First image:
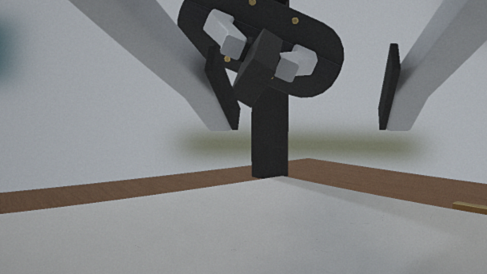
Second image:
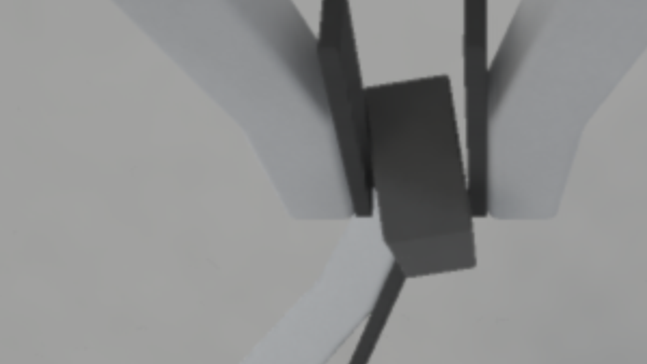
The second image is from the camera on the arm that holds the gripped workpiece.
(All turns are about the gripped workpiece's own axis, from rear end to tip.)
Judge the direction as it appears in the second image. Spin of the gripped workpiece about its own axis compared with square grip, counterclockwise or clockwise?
counterclockwise
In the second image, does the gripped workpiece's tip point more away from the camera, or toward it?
away
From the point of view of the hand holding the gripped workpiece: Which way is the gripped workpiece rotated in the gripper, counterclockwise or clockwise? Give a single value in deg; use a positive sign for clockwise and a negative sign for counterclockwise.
-9
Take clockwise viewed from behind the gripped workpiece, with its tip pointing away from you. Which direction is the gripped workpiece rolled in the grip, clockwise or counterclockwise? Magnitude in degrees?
counterclockwise, 9°
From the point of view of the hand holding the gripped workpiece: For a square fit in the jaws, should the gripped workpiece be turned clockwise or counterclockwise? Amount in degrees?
clockwise, 9°
